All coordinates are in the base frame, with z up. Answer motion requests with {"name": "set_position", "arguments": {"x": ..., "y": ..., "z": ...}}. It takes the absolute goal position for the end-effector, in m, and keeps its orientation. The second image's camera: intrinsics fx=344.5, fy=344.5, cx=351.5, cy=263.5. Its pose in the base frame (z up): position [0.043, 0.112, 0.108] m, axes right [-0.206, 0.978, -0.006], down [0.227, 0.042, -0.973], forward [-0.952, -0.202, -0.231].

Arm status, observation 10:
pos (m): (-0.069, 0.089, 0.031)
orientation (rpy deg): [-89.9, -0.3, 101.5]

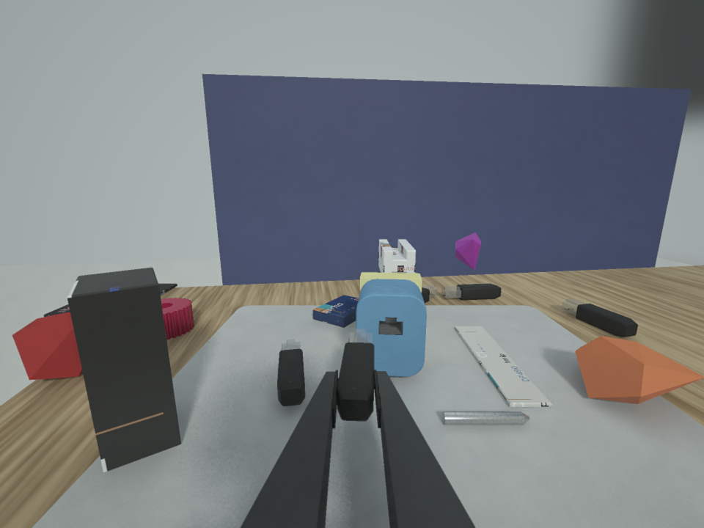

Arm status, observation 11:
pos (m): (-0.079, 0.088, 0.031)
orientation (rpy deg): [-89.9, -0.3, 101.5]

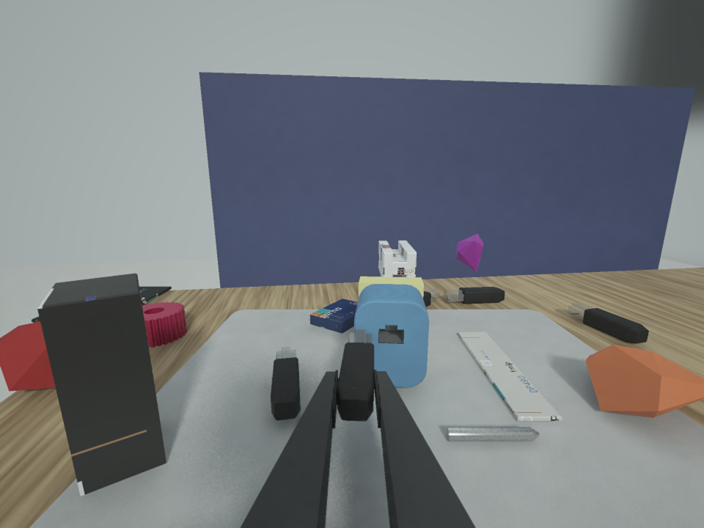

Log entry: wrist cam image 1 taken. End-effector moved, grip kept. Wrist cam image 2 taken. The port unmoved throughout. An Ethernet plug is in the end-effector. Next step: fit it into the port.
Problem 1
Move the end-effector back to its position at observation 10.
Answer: {"name": "set_position", "arguments": {"x": -0.069, "y": 0.089, "z": 0.031}}
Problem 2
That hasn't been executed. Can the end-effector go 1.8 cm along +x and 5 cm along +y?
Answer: {"name": "set_position", "arguments": {"x": -0.061, "y": 0.138, "z": 0.031}}
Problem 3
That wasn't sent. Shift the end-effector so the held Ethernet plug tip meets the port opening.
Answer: {"name": "set_position", "arguments": {"x": -0.081, "y": 0.103, "z": 0.033}}
